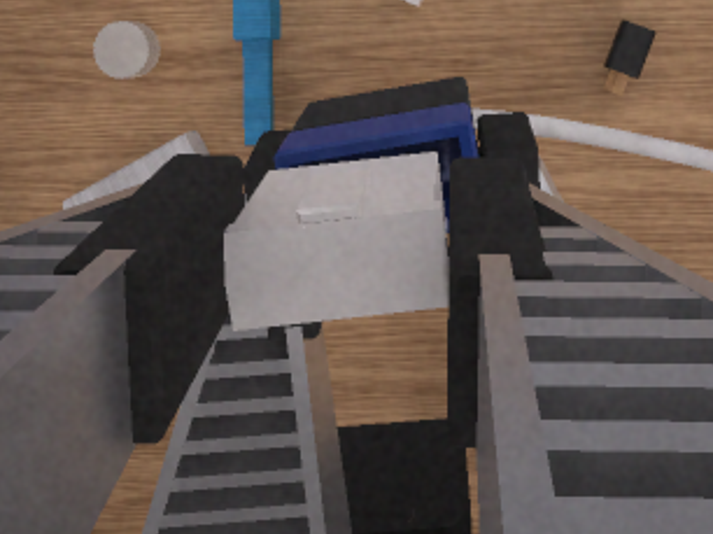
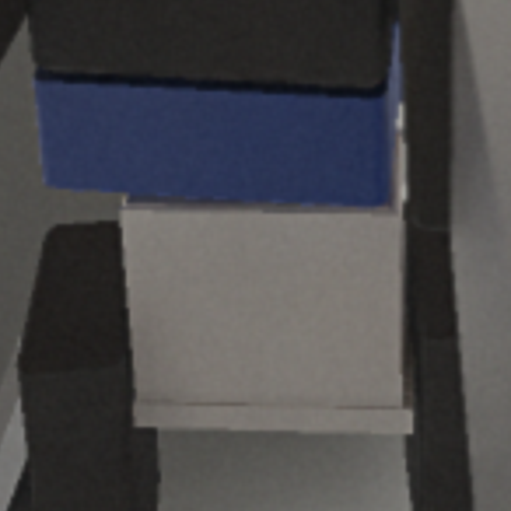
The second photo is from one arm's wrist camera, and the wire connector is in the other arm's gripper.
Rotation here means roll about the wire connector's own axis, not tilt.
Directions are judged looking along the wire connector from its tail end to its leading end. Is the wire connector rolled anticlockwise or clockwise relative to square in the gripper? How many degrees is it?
anticlockwise, 8 degrees

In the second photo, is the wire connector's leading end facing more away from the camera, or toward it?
toward

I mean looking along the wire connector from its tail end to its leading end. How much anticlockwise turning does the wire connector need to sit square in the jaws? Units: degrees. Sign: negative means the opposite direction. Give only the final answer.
-8
